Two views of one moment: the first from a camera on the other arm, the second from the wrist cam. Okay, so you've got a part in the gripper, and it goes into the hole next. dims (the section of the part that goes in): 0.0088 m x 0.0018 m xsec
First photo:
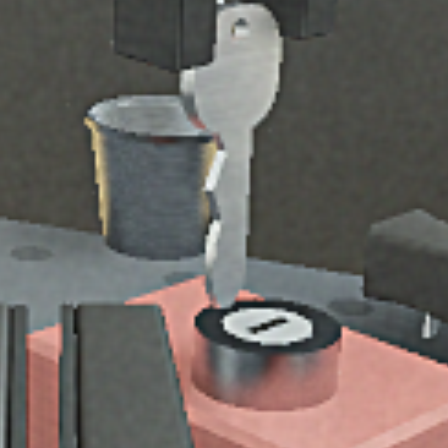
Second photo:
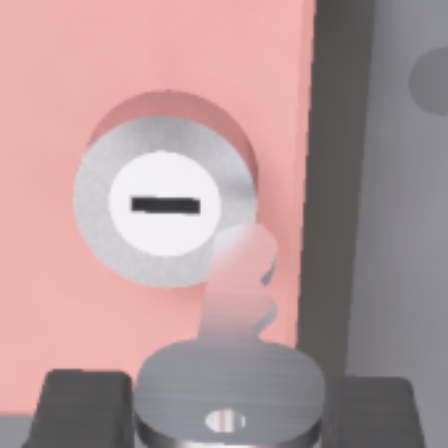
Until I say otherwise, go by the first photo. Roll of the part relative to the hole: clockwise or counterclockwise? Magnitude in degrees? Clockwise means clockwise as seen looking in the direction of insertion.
0°
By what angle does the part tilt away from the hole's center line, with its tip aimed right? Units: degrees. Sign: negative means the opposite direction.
1
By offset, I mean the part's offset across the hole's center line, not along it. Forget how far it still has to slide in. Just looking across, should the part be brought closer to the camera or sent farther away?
farther away
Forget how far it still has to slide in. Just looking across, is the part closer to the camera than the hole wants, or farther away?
closer
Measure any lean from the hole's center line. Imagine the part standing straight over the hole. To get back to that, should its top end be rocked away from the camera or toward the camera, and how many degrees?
Toward the camera, 3 degrees.
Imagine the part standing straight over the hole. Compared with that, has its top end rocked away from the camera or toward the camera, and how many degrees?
Away from the camera, 3 degrees.
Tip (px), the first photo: (221, 306)
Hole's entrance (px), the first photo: (267, 325)
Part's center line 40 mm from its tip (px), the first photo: (232, 58)
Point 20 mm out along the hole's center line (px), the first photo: (275, 210)
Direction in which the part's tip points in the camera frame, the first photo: [-0.01, 0.96, 0.28]
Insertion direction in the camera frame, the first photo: [-0.02, 0.94, 0.34]
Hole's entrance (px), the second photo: (164, 205)
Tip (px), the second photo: (251, 230)
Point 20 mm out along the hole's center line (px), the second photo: (151, 271)
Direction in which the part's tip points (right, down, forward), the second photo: [0.07, -0.60, 0.80]
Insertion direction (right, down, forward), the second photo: [0.03, -0.56, 0.83]
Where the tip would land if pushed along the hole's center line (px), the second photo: (252, 210)
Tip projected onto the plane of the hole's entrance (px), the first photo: (219, 342)
